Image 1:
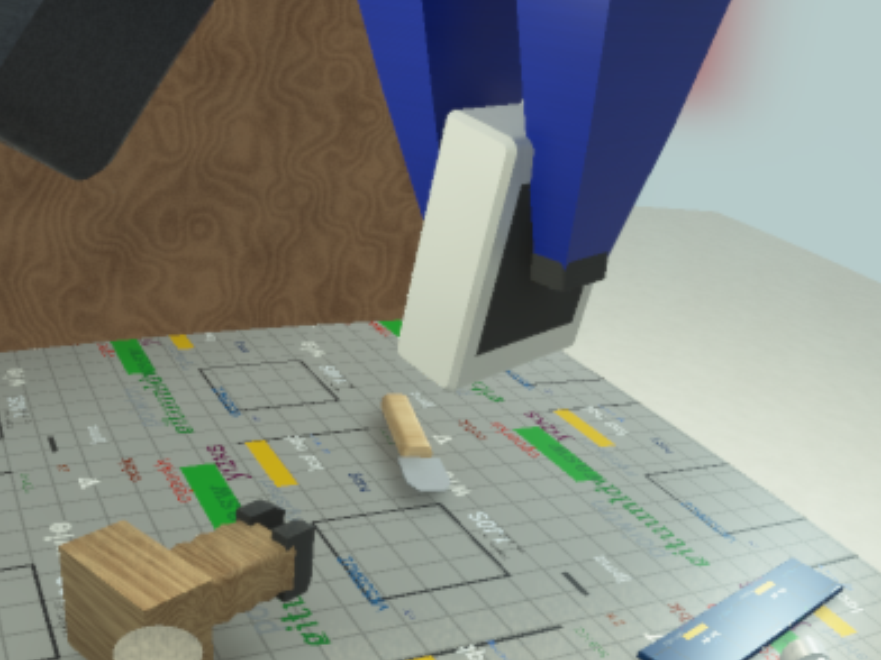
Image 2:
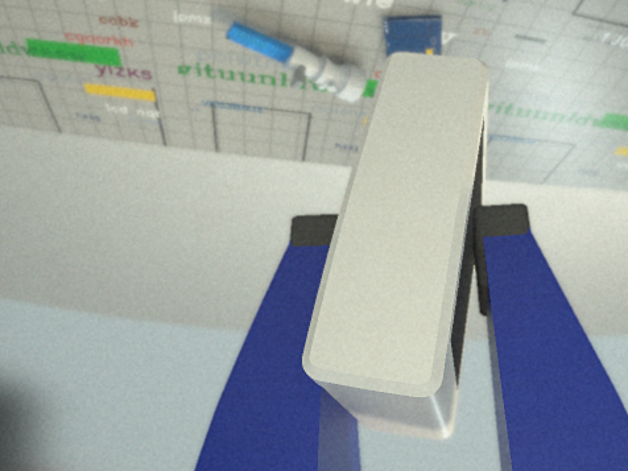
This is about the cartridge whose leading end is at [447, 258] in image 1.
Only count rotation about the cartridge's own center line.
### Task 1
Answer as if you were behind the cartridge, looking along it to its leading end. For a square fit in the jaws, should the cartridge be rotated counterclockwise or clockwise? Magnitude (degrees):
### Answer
Clockwise, 12°
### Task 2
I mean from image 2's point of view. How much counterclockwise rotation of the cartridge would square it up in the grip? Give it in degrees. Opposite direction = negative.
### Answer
+12
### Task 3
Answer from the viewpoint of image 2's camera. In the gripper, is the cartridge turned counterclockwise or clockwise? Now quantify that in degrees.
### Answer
Clockwise, 12°
